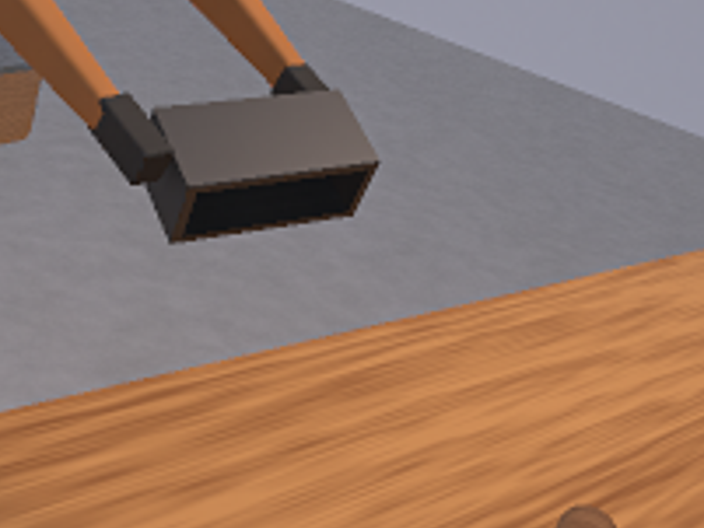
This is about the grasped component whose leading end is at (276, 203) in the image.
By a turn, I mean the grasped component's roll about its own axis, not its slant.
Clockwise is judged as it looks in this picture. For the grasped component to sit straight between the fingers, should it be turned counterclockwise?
No
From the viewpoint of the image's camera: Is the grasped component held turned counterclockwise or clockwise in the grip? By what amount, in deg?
Counterclockwise, 12°
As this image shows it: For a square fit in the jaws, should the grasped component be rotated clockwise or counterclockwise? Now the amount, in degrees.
Clockwise, 12°
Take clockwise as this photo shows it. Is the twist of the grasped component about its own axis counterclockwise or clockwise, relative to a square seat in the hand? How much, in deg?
Counterclockwise, 12°
